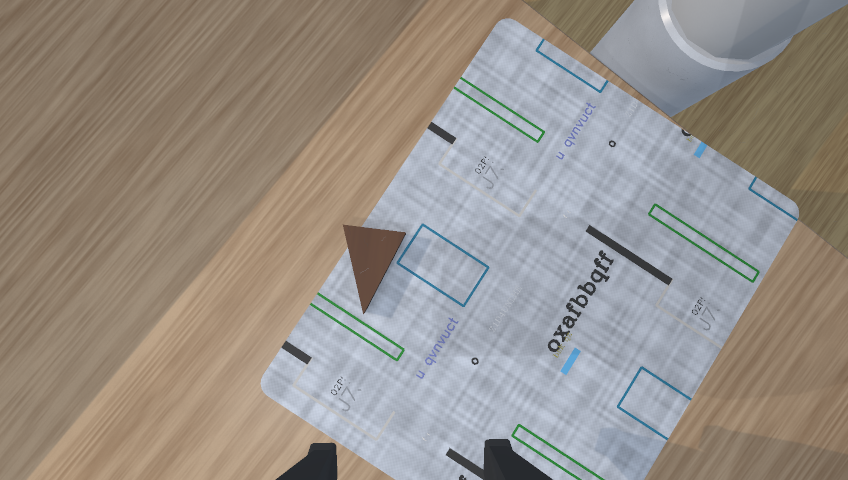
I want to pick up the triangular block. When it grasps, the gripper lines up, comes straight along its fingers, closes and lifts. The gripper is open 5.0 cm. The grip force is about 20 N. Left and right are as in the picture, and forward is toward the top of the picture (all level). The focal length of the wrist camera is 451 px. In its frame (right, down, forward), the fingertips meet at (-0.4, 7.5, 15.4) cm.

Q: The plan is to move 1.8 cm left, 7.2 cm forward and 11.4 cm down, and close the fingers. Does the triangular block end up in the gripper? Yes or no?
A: Yes

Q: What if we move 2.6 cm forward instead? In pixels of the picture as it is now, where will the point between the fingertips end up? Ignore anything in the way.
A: (410, 381)

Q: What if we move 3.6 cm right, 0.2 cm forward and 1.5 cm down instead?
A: (505, 433)

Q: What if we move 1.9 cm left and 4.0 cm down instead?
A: (366, 419)

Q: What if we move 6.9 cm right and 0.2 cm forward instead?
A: (608, 449)

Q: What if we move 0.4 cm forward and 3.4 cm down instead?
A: (410, 413)
